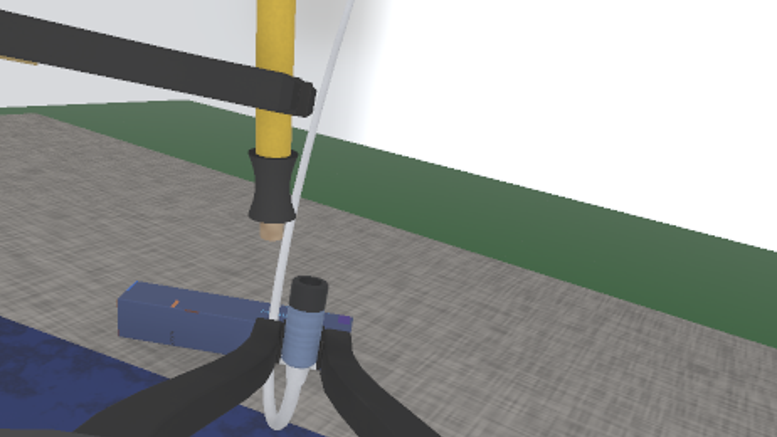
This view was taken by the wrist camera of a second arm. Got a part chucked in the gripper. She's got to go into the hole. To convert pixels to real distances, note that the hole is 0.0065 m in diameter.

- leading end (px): (271, 236)
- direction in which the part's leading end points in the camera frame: [-0.07, 0.87, 0.49]
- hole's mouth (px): (310, 281)
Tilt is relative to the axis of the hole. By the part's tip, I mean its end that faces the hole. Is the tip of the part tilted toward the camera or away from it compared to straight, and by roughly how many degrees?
Away from the camera, 8°
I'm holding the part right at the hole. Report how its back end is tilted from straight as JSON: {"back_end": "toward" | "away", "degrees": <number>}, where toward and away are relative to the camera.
{"back_end": "toward", "degrees": 8}
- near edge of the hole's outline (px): (310, 285)
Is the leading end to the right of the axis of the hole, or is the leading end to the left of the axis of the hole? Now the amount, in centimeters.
left, 1.18 cm
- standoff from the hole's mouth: 0.96 cm
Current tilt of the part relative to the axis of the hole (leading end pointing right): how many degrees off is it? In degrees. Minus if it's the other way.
5
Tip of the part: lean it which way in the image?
Left
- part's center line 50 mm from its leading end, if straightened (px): (297, 29)
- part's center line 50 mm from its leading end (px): (275, 26)
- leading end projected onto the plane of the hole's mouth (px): (267, 271)
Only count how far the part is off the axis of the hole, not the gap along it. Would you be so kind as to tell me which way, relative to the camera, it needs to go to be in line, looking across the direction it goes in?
Toward the camera
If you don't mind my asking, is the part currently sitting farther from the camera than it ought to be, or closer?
farther
